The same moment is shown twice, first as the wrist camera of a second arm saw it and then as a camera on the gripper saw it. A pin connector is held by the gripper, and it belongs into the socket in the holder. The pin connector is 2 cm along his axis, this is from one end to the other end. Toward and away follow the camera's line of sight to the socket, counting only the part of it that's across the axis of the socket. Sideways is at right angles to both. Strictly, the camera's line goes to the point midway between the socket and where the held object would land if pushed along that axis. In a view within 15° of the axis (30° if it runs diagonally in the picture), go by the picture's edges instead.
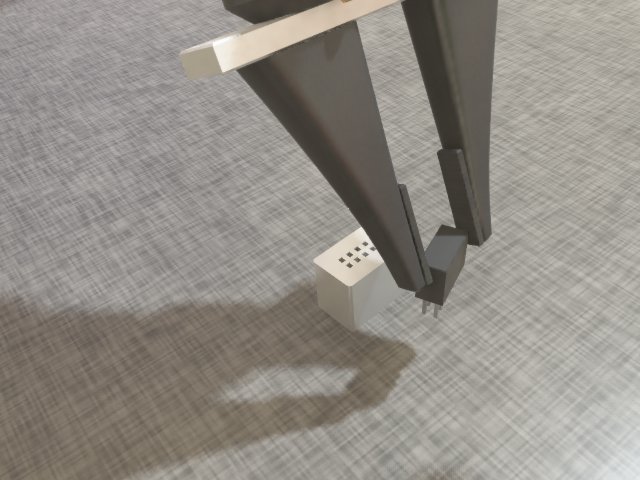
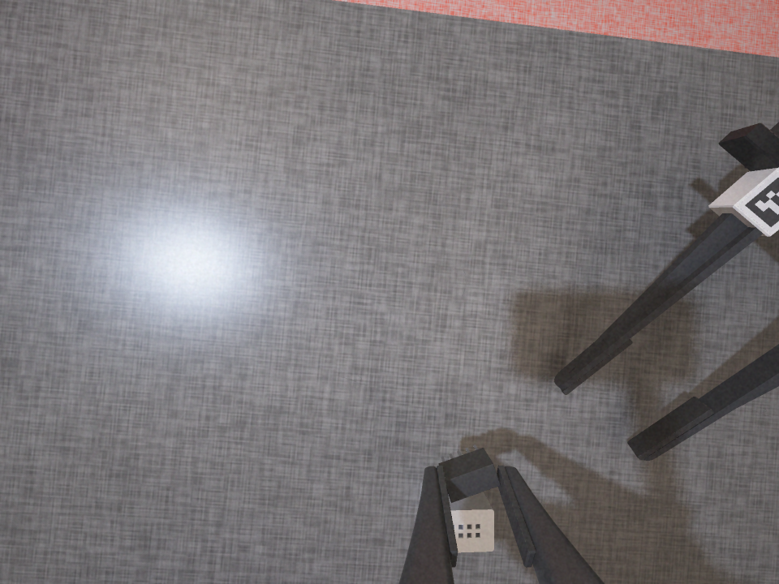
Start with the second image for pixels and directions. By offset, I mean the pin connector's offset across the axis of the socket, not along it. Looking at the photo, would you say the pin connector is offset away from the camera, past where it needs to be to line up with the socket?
No
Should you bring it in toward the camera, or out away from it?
Out away from it
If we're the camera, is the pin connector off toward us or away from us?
toward us
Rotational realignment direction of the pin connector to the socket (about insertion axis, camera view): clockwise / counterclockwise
clockwise
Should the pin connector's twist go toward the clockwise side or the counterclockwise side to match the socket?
clockwise
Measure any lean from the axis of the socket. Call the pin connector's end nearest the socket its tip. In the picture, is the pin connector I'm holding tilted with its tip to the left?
No
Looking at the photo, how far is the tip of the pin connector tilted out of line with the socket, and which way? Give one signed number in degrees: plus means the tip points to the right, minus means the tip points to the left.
2.1°
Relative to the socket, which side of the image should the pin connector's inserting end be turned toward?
Left
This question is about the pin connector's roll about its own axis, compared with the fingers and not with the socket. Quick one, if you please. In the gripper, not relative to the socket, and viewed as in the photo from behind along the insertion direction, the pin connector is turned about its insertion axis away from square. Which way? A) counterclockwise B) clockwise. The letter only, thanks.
A
